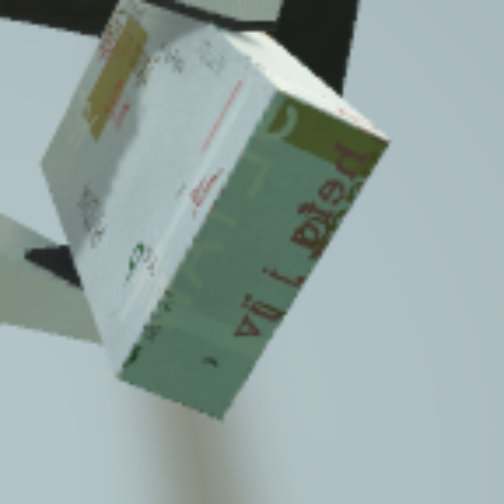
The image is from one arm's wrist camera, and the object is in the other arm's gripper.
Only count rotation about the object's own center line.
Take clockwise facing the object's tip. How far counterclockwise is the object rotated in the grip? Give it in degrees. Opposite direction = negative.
-14

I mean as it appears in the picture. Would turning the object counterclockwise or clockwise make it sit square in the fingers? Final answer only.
counterclockwise
